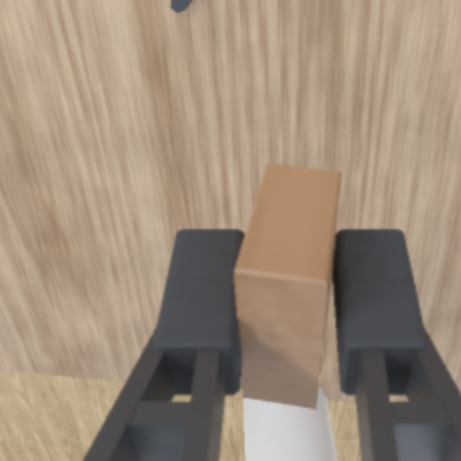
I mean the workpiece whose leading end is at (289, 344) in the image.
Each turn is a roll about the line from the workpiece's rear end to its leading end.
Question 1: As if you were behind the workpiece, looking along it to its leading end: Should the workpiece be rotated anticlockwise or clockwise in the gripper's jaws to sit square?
Anticlockwise
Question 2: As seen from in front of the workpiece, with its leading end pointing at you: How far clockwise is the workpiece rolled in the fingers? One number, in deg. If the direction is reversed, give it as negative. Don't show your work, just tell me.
-8.8
